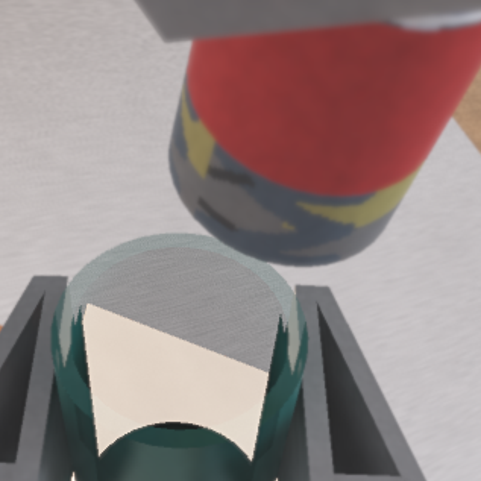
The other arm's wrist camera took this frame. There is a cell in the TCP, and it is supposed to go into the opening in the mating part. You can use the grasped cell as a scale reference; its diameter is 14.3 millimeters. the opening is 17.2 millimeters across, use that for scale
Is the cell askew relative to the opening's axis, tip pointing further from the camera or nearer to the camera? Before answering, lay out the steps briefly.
If it were straight, the cell would be seen about 44° from end-on
It's seen about 42° from end-on
Its tail end leans 44 - 42 = 2° nearer to the camera, so its tip points further from the camera
Answer: further
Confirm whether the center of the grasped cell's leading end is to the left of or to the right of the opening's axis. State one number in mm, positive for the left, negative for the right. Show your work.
Tip at (282, 173), opening at (180, 333)
Gap along the axis ≈ 18.5 mm
Pushed straight in, it lands at (255, 339)
Its miss has a component of 75.8 px to the right
Scale that way ≈ 12.77 px/mm
Offset = 75.8 / 12.77 = 5.9 mm
Answer: -5.9
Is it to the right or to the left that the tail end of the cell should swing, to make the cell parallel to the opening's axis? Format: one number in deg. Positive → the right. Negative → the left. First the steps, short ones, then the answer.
Tip at (282, 173)
10 mm back along its center line: (331, 49)
If it were straight, that would be at (304, 38)
The difference has a component of 28.3 px to the right
At about 19.19 px/mm, that's 28.3 / 19.19 = 1.5 mm
Its tail end leans asin(1.5 / 10) = 9° that way, so its tip points to the left
Answer: -9
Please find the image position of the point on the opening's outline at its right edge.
(288, 343)
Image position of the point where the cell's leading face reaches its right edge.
(393, 194)
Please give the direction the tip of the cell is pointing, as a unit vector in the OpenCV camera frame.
[-0.18, 0.44, 0.88]
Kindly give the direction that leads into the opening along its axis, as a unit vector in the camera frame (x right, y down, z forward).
[-0.04, 0.50, 0.87]
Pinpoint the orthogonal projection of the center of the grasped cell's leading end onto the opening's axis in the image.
(185, 165)
